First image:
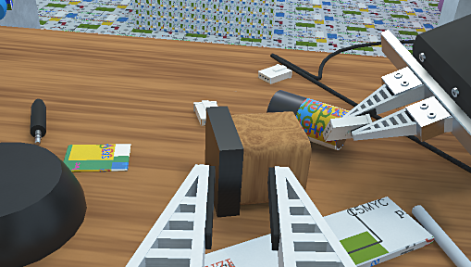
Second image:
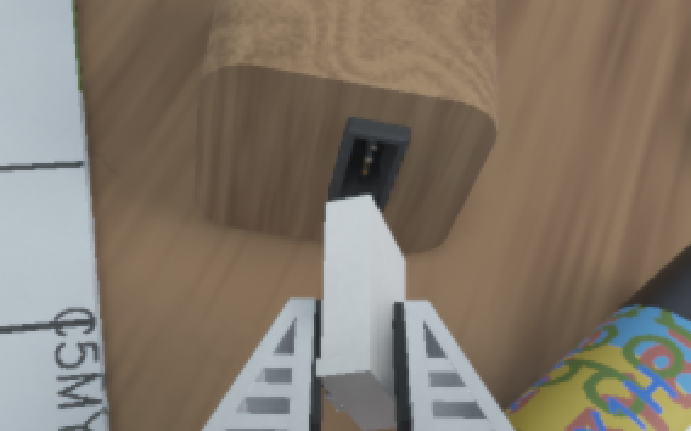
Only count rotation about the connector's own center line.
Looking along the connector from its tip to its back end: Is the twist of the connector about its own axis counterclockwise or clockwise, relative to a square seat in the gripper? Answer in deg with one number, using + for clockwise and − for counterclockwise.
19.9

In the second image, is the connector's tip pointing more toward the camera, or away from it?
away

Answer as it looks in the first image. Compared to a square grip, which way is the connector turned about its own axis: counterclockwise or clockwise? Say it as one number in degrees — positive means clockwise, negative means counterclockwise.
19.9

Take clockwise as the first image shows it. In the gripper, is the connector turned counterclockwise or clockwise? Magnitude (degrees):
clockwise, 19.9 deg
